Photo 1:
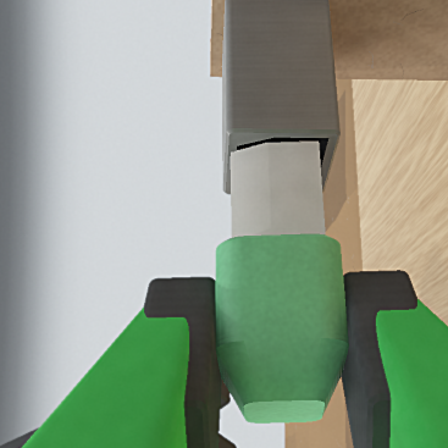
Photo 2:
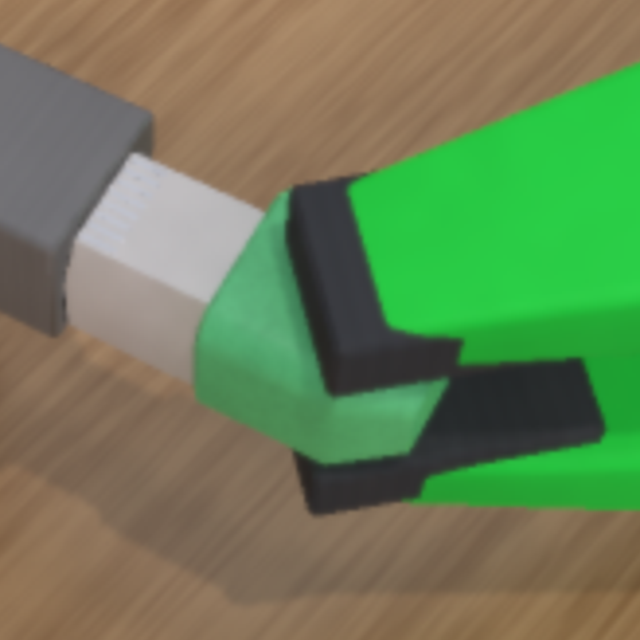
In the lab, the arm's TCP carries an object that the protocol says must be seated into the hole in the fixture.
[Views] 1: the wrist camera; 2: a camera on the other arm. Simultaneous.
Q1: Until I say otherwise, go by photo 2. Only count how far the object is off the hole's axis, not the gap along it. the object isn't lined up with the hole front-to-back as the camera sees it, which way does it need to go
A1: back, away from the camera

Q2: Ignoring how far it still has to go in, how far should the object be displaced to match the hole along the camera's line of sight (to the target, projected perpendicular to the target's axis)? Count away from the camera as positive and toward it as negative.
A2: +1 mm
